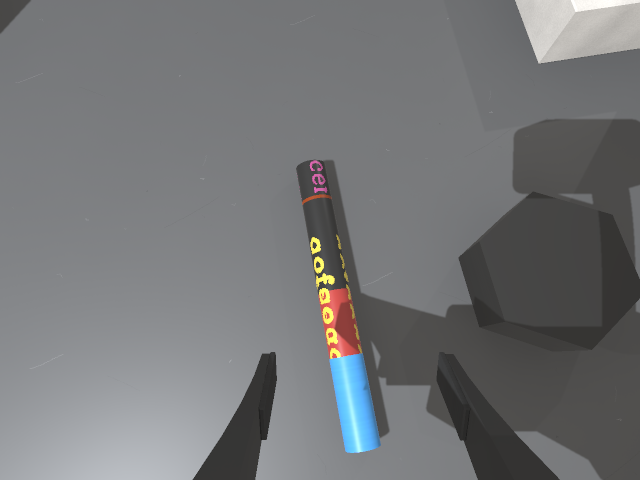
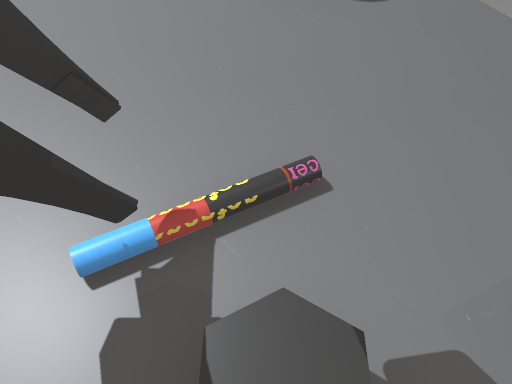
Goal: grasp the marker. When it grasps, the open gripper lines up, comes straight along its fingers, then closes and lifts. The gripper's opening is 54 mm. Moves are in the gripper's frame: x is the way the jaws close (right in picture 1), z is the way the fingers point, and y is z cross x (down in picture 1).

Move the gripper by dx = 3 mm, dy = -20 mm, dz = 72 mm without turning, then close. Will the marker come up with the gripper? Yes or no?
No
